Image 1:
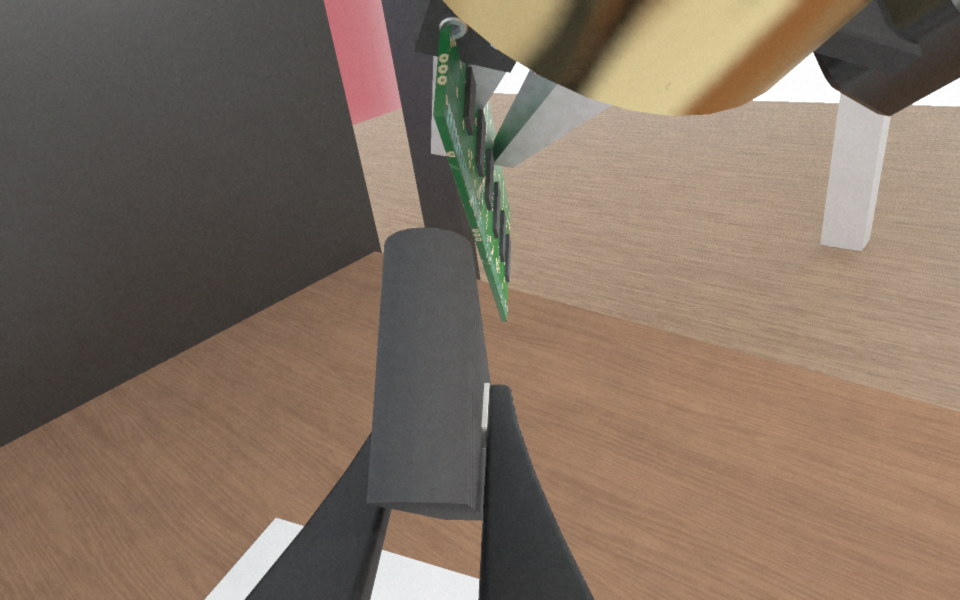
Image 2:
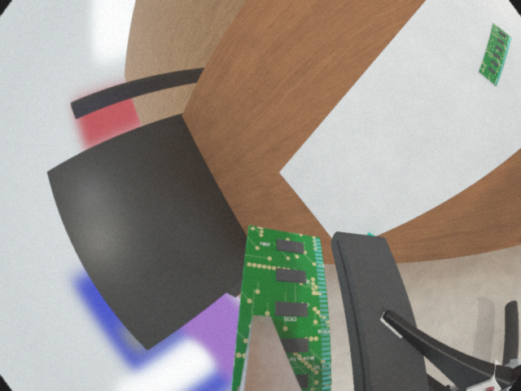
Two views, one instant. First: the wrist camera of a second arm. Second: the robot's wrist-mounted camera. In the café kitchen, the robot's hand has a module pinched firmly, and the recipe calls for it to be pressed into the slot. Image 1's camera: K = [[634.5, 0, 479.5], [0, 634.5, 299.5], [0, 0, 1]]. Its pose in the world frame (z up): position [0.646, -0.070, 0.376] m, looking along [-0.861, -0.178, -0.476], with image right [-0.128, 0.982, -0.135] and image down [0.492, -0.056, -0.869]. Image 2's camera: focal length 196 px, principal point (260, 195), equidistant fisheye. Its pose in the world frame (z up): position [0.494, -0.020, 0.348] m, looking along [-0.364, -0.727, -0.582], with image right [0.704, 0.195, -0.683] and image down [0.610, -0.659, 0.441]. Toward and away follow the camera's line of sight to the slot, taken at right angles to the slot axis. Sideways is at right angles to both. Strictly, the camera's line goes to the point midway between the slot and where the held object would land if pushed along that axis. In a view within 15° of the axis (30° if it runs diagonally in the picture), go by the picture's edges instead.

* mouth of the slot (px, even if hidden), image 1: (461, 338)
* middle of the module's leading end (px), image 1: (482, 252)
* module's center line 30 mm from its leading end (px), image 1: (487, 133)
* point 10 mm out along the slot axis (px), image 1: (462, 294)
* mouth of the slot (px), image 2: (355, 321)
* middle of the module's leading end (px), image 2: (329, 337)
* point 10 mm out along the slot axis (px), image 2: (337, 323)
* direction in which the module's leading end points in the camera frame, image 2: [0.97, 0.20, 0.12]
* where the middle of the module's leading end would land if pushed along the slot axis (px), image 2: (364, 332)
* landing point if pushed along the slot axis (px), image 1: (481, 328)
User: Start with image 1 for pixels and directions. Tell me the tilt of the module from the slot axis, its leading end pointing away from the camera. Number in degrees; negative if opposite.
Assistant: 0
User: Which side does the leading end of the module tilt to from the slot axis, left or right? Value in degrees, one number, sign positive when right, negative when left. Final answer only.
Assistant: -2
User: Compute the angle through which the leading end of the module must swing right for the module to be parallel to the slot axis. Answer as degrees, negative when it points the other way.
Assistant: 2
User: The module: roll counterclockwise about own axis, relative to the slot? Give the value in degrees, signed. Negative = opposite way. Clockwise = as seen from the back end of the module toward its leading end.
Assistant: -5
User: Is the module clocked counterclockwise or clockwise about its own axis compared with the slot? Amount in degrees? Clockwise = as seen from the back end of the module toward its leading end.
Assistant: clockwise, 5°
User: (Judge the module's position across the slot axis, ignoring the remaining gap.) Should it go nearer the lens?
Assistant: No
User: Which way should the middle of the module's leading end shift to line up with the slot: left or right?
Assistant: left
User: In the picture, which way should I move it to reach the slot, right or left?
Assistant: left
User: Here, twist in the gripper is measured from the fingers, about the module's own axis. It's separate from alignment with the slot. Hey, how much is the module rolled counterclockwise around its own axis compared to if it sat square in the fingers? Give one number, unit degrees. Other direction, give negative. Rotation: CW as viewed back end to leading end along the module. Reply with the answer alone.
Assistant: -26
